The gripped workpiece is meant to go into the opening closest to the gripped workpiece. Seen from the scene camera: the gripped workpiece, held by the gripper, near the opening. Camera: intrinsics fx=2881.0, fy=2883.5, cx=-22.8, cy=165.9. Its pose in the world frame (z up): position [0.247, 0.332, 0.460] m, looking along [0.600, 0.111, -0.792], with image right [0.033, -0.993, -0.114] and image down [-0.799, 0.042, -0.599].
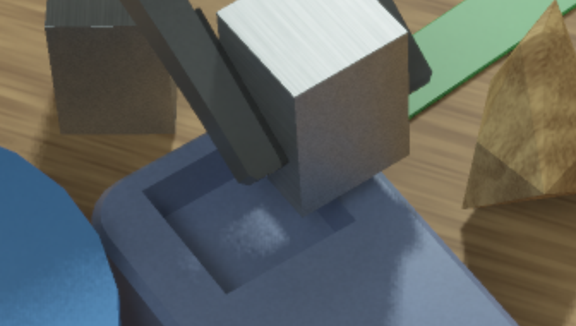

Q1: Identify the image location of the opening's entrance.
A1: [247, 205]
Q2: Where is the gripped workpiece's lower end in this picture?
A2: [318, 144]
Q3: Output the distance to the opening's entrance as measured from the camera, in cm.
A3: 52.2 cm
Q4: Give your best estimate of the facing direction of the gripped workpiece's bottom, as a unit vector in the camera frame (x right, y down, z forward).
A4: [0.13, 0.60, 0.79]
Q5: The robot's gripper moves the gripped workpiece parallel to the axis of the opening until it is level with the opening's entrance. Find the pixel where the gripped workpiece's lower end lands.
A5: [319, 167]
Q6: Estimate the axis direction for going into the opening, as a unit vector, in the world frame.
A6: [0.00, 0.00, -1.00]
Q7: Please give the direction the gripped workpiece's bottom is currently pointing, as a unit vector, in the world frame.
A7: [0.00, -0.01, -1.00]
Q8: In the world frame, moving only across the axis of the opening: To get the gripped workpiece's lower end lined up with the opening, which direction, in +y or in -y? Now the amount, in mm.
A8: +y, 13 mm
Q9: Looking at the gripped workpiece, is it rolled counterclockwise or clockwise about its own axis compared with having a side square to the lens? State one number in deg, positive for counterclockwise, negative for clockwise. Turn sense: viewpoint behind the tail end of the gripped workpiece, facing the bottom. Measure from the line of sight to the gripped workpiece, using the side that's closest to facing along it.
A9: 32.7
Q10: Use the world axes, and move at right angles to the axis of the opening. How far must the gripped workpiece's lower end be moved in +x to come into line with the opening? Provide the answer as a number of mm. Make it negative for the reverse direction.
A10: -8
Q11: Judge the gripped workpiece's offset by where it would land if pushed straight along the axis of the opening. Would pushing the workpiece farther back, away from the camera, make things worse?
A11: Yes
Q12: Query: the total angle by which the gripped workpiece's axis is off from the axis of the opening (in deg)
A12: 0.9°
